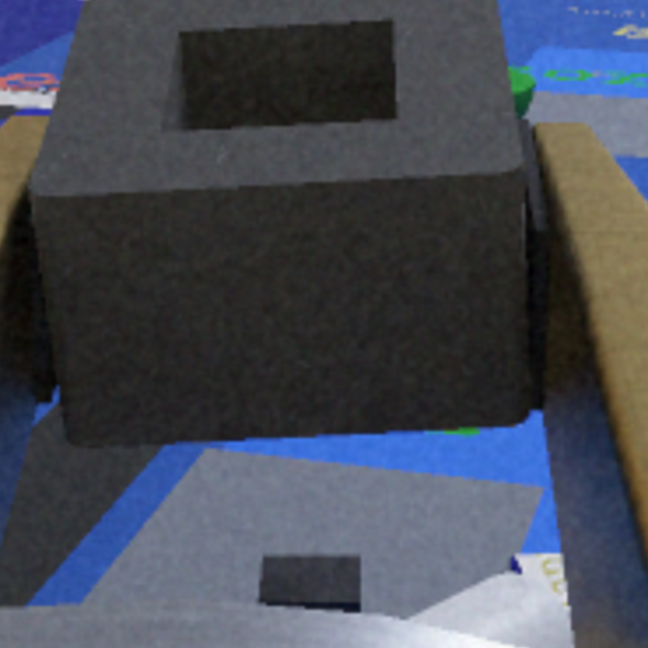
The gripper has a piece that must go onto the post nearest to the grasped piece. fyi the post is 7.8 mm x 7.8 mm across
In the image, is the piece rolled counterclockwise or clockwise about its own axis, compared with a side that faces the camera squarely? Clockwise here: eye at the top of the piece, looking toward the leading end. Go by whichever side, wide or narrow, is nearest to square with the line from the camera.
clockwise
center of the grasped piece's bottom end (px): (302, 310)
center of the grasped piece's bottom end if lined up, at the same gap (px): (312, 313)
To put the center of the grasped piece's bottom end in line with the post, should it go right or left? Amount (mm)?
right, 0.8 mm
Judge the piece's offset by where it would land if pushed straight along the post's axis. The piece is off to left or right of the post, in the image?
Left
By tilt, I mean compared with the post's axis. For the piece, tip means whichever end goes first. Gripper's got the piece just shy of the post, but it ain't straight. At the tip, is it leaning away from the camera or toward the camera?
Away
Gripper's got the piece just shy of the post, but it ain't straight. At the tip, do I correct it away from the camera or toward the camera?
Toward
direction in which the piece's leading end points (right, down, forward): [0.06, 0.91, 0.41]
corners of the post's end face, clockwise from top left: (262, 554), (360, 555), (360, 602), (257, 601)
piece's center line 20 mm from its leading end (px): (282, 75)
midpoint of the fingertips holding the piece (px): (298, 198)
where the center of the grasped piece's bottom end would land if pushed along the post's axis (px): (300, 573)
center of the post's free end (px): (310, 577)
